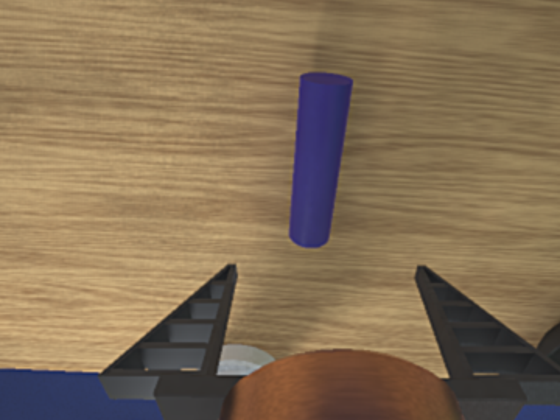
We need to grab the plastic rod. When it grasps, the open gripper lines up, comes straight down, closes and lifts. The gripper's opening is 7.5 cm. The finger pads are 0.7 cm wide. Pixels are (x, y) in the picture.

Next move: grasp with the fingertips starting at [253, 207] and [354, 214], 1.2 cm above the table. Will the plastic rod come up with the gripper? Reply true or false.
true
